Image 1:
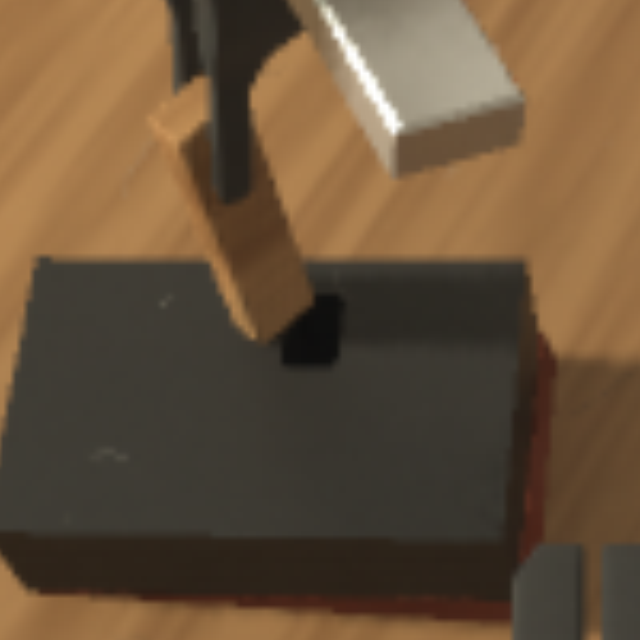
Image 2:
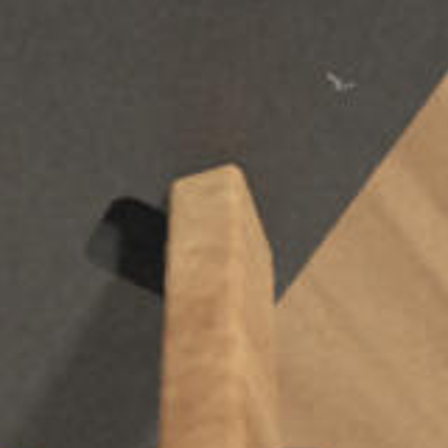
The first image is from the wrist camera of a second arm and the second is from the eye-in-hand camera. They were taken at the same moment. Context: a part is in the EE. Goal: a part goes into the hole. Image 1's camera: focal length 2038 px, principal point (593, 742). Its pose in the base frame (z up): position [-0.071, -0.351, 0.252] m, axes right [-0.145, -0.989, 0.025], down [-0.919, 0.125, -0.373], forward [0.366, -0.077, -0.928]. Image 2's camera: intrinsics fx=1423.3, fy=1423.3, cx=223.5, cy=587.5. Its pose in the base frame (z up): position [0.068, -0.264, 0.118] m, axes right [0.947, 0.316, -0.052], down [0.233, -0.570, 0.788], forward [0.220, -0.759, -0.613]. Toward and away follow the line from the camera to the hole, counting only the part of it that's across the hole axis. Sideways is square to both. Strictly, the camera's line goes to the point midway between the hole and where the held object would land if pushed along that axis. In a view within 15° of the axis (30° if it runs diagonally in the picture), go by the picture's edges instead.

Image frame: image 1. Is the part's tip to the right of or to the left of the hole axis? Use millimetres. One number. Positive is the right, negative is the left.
-3.8
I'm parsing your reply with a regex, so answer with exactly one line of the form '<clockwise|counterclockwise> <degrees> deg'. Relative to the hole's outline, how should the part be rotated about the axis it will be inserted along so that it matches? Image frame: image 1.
counterclockwise 41 deg
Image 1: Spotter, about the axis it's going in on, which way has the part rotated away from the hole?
Clockwise
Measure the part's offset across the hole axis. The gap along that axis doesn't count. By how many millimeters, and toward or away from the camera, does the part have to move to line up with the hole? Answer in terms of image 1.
4.9 mm toward the camera.
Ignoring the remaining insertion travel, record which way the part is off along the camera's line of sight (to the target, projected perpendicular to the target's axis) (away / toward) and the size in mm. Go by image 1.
Away, 4.9 mm
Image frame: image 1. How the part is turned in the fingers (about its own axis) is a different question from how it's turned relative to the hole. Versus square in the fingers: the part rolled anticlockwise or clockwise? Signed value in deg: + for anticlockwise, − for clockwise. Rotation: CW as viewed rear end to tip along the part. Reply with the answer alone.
18
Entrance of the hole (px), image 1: (313, 330)
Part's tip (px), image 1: (275, 310)
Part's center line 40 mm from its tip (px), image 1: (198, 111)
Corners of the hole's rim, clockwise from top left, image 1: (290, 293), (346, 293), (336, 368), (279, 368)
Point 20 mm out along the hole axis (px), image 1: (280, 239)
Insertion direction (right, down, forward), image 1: [0.08, 0.38, 0.92]
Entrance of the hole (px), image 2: (159, 253)
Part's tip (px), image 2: (221, 222)
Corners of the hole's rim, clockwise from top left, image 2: (119, 189), (241, 250), (197, 314), (78, 257)
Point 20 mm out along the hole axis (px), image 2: (151, 404)
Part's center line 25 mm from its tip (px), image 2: (221, 416)
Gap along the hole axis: 0.2 mm
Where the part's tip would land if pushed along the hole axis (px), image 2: (221, 221)
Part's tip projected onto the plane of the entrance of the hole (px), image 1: (275, 311)
